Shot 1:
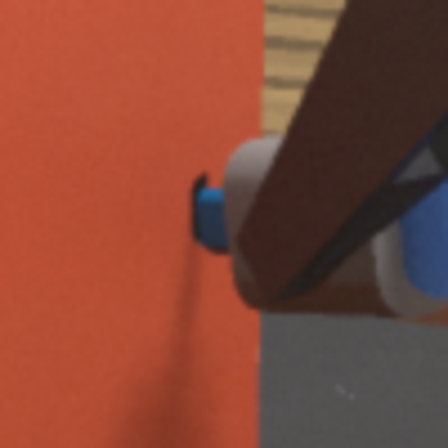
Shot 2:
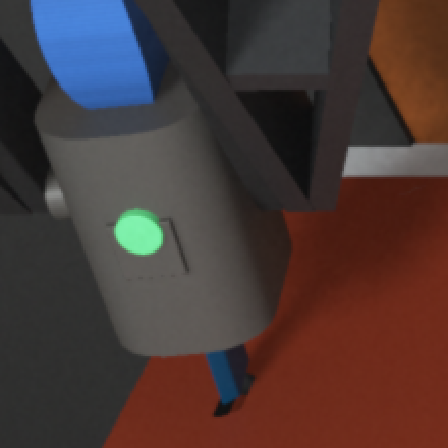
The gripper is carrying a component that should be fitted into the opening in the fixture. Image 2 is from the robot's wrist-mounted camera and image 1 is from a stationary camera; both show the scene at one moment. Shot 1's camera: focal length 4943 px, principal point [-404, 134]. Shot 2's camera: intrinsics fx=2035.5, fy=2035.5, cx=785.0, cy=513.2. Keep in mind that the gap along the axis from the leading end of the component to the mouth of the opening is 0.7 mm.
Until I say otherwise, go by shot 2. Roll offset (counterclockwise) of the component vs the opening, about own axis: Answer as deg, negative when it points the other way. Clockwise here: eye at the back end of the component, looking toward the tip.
2

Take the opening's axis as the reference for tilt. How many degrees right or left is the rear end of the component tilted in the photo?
7° left.

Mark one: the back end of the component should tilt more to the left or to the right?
right

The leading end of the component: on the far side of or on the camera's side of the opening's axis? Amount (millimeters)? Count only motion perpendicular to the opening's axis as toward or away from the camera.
far side, 1.2 mm

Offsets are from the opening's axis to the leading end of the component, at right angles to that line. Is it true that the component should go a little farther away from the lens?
No

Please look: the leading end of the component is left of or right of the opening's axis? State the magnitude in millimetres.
right, 0.4 mm

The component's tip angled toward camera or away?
away
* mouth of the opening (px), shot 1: [199, 209]
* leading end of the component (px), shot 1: [203, 222]
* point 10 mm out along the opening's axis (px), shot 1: [262, 225]
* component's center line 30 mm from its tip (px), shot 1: [416, 226]
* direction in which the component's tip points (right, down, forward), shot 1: [-0.63, 0.00, 0.78]
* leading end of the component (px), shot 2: [237, 378]
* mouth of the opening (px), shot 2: [235, 392]
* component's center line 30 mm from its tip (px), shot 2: [133, 72]
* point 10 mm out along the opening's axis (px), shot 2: [218, 289]
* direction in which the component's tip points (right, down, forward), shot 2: [0.09, 0.73, 0.67]
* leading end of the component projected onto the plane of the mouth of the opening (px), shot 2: [238, 385]
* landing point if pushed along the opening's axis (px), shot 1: [199, 221]

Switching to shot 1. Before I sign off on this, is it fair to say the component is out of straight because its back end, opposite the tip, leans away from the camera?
Yes

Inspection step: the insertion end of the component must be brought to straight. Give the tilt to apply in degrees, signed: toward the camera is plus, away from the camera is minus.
-2°
